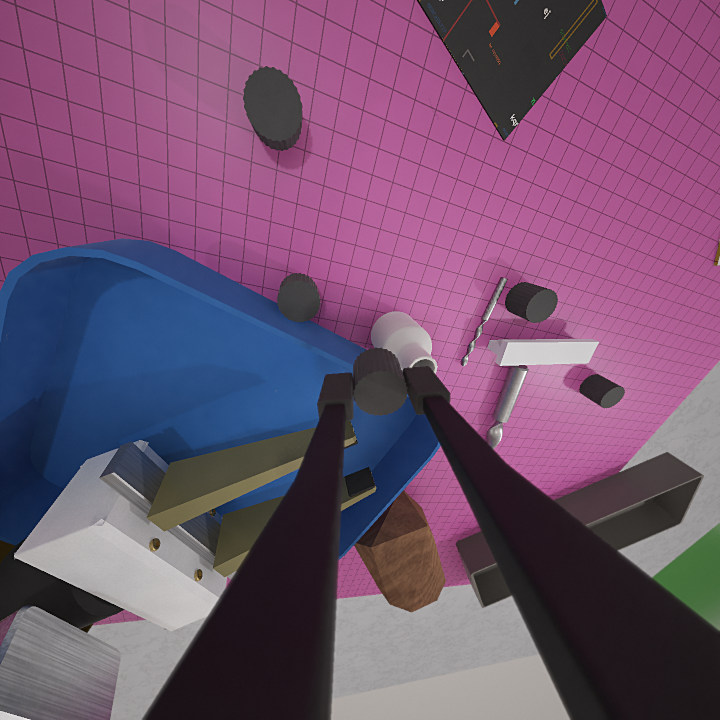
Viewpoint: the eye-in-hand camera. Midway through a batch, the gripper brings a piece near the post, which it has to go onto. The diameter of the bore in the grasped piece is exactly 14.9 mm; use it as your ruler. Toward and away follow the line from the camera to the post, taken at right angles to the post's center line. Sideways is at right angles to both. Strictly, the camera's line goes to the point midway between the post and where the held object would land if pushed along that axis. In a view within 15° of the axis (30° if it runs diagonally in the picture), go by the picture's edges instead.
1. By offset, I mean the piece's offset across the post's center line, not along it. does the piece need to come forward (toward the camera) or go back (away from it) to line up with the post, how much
back, 18 mm
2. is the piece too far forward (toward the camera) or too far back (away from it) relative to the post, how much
too far forward, 18 mm
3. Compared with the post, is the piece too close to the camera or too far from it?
Too close
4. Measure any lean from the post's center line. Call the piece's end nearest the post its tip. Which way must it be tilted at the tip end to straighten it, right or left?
left
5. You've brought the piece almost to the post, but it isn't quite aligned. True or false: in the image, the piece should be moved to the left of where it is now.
False
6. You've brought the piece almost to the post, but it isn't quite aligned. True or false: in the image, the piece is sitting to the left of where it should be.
True
